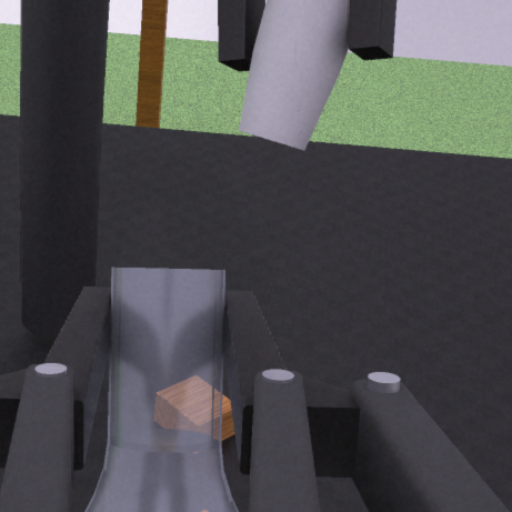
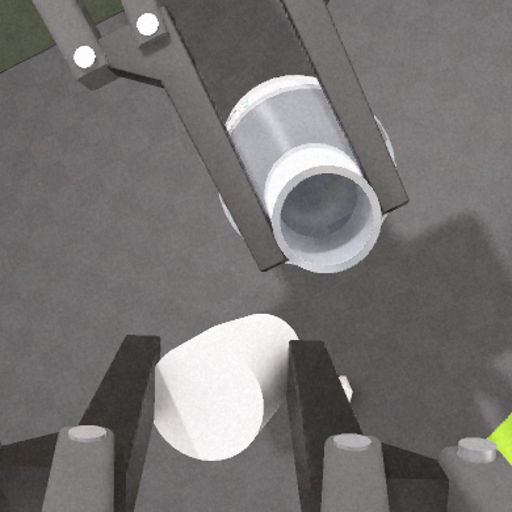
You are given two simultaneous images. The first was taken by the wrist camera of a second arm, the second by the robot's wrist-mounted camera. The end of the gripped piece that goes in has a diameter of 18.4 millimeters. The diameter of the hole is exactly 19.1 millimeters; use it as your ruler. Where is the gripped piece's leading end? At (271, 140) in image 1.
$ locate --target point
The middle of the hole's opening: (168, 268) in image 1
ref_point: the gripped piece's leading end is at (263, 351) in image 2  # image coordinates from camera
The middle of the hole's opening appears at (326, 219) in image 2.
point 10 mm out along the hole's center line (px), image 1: (169, 217)
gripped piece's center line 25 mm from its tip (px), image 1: (308, 22)
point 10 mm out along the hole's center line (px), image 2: (330, 228)
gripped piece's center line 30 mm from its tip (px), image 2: (210, 396)
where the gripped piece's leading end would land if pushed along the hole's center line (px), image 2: (261, 315)
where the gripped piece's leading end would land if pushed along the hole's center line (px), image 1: (268, 271)

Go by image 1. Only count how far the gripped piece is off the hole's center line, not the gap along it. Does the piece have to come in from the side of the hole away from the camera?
Yes

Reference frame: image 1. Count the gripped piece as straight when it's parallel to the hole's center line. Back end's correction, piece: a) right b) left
b

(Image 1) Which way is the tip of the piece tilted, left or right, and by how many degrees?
Left, 16 degrees

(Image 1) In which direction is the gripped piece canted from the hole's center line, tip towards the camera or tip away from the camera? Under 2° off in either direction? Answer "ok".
away

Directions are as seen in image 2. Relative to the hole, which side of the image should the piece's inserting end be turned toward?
Left

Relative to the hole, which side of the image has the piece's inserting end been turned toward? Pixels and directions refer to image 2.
Right
